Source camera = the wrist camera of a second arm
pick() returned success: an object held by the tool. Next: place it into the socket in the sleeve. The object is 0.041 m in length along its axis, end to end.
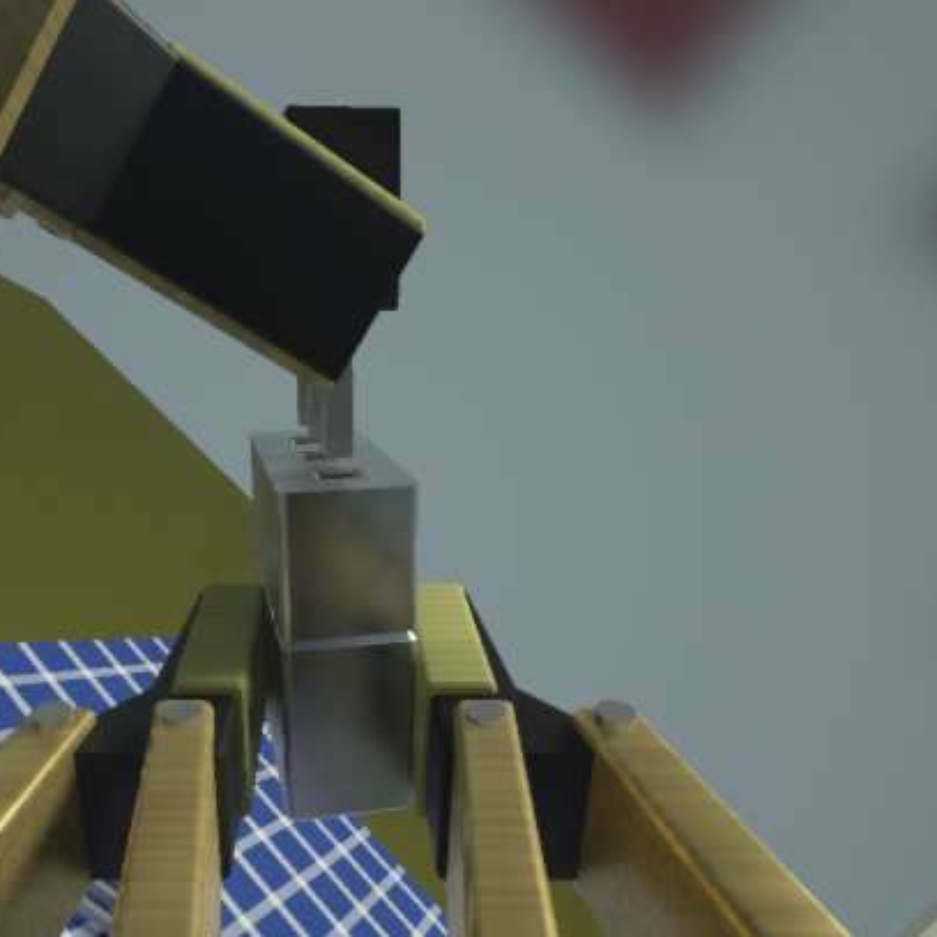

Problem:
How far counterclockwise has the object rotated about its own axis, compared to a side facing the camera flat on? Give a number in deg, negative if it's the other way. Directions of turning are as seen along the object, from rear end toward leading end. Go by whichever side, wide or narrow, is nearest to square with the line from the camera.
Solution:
9

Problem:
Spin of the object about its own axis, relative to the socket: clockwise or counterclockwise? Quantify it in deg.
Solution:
0°

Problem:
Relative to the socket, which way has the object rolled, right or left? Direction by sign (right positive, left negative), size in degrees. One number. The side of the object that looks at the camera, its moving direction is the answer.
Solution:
0

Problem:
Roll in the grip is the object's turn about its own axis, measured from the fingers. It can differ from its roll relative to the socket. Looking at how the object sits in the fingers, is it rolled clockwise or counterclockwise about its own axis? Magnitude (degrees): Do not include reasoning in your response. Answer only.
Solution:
0°
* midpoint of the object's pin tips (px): [322, 438]
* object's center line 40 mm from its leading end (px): [317, 139]
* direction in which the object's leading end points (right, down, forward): [0.01, 0.95, 0.30]
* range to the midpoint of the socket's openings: 12.1 cm
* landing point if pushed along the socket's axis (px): [322, 454]
